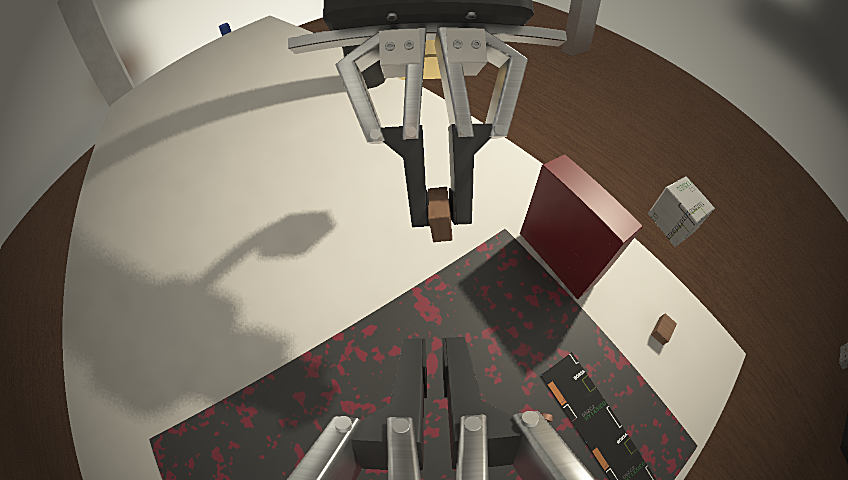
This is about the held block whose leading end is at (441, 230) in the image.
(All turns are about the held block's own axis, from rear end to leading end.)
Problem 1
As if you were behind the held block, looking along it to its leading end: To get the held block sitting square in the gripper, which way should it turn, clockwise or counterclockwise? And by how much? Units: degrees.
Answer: 7° counterclockwise
